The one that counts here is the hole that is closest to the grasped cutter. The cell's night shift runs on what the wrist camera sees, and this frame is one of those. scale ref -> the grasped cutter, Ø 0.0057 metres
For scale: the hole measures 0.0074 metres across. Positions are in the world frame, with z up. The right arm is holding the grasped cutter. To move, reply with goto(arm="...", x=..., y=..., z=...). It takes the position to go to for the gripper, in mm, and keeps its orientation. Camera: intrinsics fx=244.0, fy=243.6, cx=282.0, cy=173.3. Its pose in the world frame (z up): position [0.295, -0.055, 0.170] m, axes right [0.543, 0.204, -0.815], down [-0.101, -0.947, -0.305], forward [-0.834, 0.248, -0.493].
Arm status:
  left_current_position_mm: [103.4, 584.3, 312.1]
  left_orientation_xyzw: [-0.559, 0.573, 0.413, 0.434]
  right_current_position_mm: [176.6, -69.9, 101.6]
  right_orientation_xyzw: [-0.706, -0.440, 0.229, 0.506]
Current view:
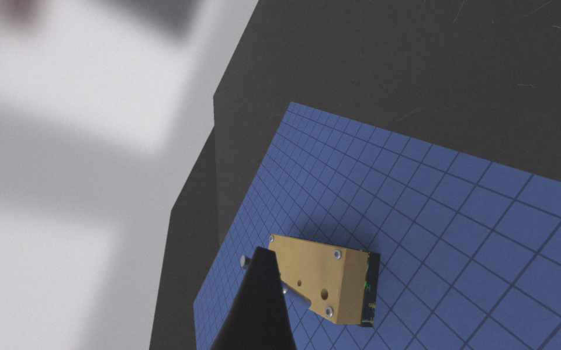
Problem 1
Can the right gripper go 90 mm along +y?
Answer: goto(arm="right", x=176.6, y=20.1, z=101.6)
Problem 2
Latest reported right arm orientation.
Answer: [-0.706, -0.440, 0.229, 0.506]
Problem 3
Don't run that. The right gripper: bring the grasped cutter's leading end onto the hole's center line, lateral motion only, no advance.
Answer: goto(arm="right", x=170.3, y=-65.1, z=101.6)
